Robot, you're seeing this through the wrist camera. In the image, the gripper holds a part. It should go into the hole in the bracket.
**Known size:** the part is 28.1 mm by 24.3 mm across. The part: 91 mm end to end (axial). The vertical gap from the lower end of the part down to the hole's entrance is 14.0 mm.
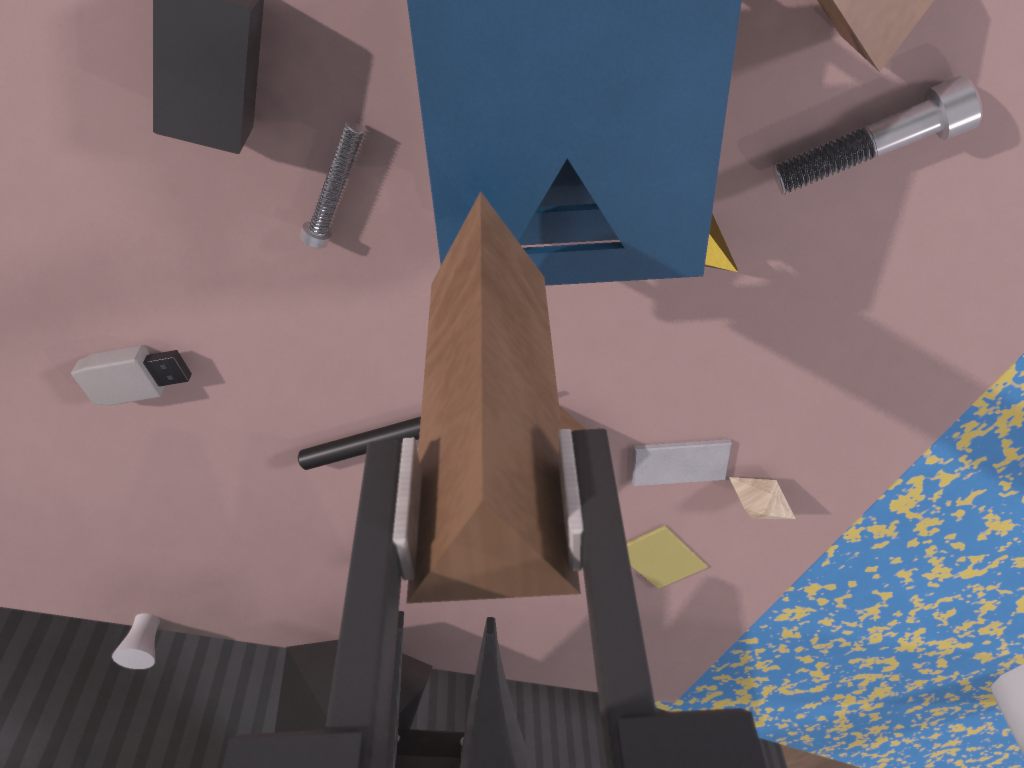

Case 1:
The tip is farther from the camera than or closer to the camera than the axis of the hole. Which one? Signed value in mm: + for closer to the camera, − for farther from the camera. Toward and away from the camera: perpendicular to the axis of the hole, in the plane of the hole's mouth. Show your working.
Tip at (485, 252), hole at (567, 222)
Gap along the axis ≈ 14.0 mm
Pushed straight in, it lands at (485, 223)
Its miss has a component of 7.6 px closer to the camera
Scale that way ≈ 3.46 px/mm
Offset = 7.6 / 3.46 = 2.2 mm
Answer: 2.2
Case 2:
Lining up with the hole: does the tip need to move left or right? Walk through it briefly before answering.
Tip at (485, 252), hole at (567, 222)
Gap along the axis ≈ 14.0 mm
Pushed straight in, it lands at (485, 223)
Its miss has a component of 81.8 px left
Scale that way ≈ 3.92 px/mm
Offset = 81.8 / 3.92 = 20.9 mm
Answer: right
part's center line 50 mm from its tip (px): (487, 391)
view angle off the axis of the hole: 30°
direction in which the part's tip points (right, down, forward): [-0.03, -0.66, 0.75]
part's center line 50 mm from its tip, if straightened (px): (487, 391)
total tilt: 0°
